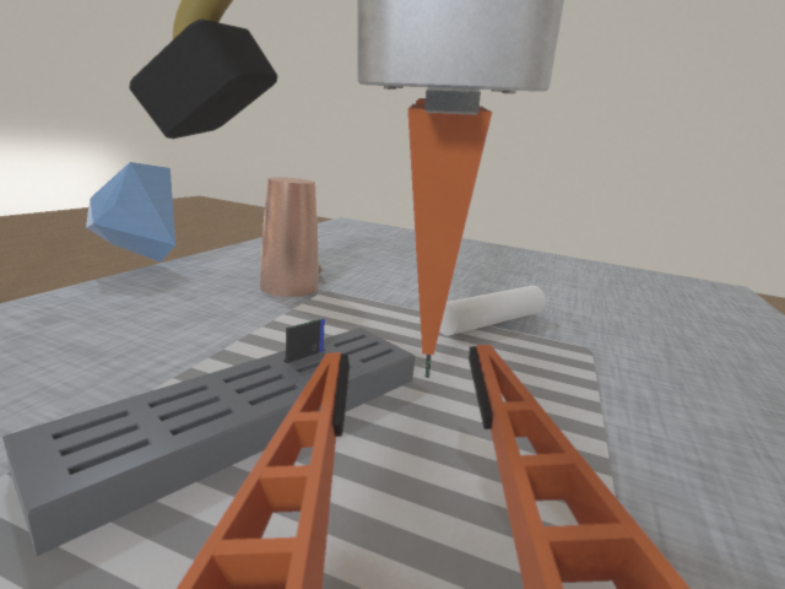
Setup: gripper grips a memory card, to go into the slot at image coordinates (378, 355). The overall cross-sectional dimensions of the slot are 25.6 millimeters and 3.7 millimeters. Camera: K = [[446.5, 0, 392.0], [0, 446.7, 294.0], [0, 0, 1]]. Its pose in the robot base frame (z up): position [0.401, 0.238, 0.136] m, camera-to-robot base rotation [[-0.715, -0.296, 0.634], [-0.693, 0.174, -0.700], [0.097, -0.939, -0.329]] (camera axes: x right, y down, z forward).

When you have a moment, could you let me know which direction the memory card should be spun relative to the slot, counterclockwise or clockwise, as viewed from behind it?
Clockwise

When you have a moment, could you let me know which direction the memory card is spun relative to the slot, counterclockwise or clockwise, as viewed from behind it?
Counterclockwise

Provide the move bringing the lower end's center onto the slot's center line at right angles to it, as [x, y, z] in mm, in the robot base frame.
[37.0, -1.8, 0.0]

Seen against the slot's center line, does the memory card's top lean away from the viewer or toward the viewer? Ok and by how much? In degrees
7° toward

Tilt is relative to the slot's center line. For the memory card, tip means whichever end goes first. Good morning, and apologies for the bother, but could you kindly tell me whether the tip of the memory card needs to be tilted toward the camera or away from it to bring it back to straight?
Toward

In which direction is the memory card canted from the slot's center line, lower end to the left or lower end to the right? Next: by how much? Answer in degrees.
3° right

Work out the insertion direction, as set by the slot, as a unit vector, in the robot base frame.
[0.00, 0.00, -1.00]

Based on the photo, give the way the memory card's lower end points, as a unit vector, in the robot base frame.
[0.03, -0.12, -0.99]

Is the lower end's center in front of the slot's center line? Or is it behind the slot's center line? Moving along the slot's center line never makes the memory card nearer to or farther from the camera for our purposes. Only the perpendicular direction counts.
In front

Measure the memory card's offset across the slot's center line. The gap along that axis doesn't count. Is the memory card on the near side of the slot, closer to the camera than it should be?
Yes

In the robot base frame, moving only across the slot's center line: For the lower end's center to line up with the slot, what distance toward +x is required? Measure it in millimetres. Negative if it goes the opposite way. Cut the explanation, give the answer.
37.0

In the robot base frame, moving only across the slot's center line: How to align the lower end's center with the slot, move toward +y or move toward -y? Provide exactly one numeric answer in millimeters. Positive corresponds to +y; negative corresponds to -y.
-1.8

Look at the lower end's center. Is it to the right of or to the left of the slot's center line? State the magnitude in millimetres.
27.2 mm right

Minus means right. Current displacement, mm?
-27.2 mm
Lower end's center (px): (427, 364)
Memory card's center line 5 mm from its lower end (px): (428, 355)
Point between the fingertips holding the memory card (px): (428, 334)
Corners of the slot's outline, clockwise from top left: (359, 360), (391, 348), (395, 350), (363, 362)
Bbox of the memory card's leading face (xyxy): [425, 351, 430, 378]
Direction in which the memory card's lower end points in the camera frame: [-0.03, 0.90, 0.43]
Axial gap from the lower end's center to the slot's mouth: 11.3 mm
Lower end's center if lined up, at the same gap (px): (379, 337)
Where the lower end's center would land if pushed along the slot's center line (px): (425, 383)
